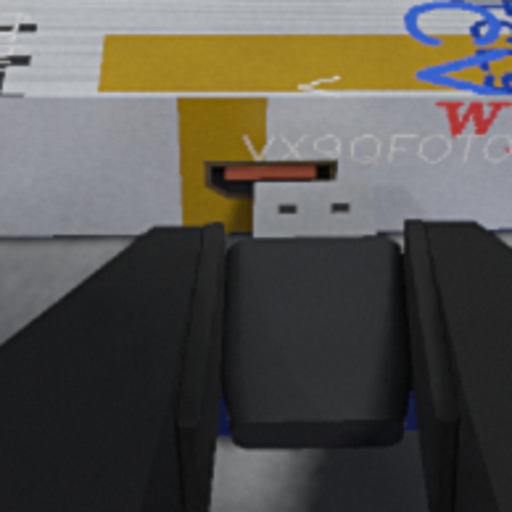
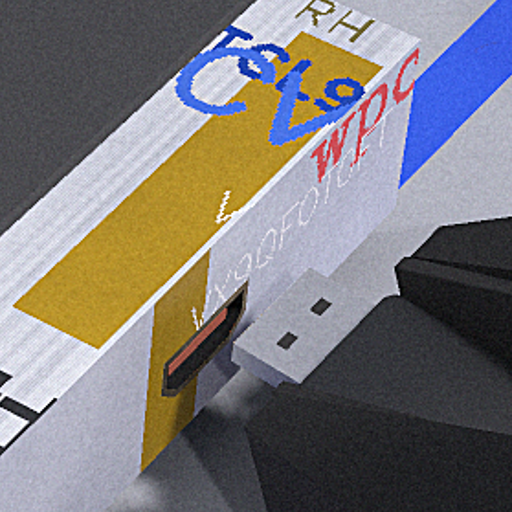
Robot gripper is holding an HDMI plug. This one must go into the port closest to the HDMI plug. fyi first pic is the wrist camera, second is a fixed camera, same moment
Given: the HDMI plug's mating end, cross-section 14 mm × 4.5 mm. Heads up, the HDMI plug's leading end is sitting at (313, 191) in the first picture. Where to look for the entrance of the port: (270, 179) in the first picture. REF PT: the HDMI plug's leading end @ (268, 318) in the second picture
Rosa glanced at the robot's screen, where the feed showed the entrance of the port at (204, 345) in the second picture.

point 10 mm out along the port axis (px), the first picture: (273, 242)
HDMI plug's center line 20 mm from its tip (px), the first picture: (316, 337)
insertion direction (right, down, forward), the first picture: [-0.07, -0.69, 0.72]
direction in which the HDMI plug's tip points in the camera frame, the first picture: [-0.02, -0.74, 0.68]
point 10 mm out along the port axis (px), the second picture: (285, 385)
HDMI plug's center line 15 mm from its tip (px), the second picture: (386, 388)
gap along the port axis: 5 mm
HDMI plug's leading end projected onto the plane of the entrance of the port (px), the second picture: (231, 300)
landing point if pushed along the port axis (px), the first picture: (311, 164)

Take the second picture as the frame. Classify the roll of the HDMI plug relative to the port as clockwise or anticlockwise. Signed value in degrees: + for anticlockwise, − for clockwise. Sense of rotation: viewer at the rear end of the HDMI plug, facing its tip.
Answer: 3.8

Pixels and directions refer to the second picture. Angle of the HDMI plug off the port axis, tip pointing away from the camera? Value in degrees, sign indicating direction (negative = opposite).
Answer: -1.2

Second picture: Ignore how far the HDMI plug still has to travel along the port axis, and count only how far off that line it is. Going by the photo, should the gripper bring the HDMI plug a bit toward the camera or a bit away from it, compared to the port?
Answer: A bit toward the camera, 1 mm.

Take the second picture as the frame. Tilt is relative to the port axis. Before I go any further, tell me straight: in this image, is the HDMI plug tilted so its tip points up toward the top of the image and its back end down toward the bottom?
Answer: Yes

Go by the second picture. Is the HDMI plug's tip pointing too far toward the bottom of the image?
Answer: No
